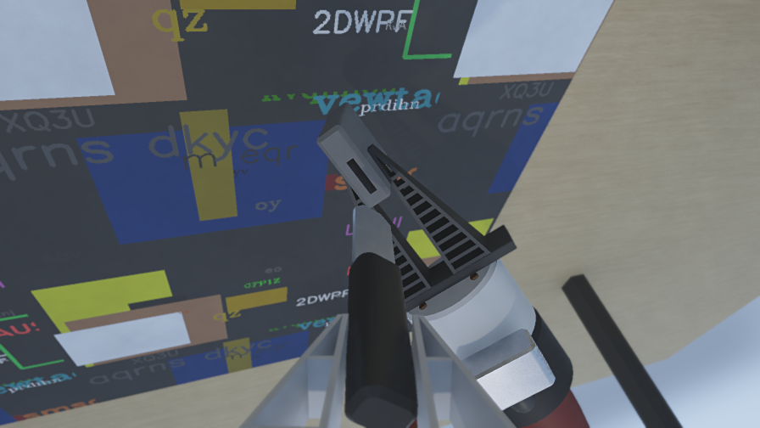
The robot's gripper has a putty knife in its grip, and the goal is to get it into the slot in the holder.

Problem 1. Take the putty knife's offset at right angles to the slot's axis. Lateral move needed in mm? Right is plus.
-6.2 mm
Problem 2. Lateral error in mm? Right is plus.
6.2 mm
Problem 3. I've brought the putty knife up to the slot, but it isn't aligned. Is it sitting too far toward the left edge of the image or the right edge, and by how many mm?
The right edge, 6.2 mm
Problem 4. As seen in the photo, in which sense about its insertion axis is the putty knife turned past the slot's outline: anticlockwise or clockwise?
anticlockwise
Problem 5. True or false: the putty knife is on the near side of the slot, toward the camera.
False
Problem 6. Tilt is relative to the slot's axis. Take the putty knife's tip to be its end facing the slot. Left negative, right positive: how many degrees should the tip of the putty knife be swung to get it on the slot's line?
3°
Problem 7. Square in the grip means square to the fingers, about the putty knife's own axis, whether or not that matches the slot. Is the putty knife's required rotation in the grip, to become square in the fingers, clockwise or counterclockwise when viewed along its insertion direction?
Counterclockwise
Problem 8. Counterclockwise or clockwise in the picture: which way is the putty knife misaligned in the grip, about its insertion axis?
clockwise
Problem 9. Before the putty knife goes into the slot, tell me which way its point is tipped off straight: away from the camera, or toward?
Toward
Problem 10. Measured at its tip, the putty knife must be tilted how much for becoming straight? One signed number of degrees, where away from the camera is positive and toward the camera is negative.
+3°
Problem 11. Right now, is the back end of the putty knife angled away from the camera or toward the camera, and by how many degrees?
Away from the camera, 3 degrees
